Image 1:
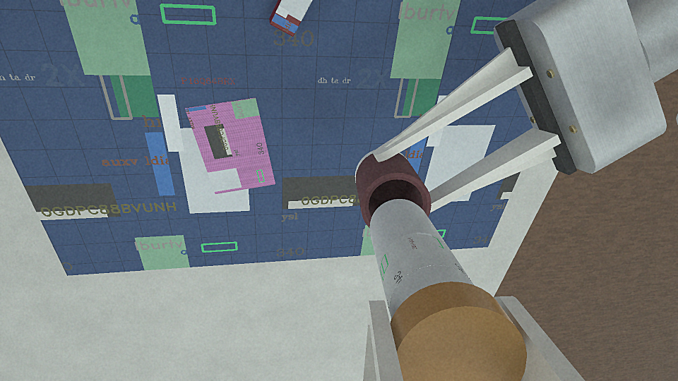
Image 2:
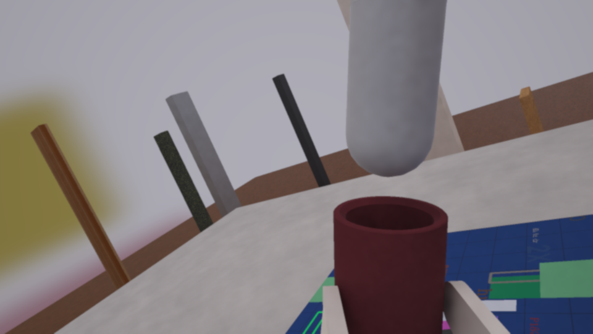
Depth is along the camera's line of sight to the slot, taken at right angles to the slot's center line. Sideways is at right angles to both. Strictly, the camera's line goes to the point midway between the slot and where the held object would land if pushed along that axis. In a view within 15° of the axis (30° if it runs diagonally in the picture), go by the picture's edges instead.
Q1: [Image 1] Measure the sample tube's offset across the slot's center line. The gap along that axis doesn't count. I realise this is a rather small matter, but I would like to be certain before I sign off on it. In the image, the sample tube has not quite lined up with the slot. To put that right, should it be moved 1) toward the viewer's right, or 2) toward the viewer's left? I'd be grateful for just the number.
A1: 1

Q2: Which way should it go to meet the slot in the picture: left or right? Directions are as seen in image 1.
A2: Right

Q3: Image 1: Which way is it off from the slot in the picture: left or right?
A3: Left

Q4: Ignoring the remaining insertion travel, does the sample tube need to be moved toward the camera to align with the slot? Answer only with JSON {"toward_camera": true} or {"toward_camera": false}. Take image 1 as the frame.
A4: {"toward_camera": true}

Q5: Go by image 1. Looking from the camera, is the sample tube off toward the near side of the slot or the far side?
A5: Far side

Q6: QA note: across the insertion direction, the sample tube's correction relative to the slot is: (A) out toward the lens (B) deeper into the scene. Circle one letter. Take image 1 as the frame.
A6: A

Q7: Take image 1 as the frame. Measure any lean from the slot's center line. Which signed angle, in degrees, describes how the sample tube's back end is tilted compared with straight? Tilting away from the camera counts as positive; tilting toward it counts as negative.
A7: -3°

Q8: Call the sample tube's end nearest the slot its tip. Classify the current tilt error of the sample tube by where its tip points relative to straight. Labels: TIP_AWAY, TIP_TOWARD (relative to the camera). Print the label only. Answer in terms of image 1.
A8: TIP_AWAY
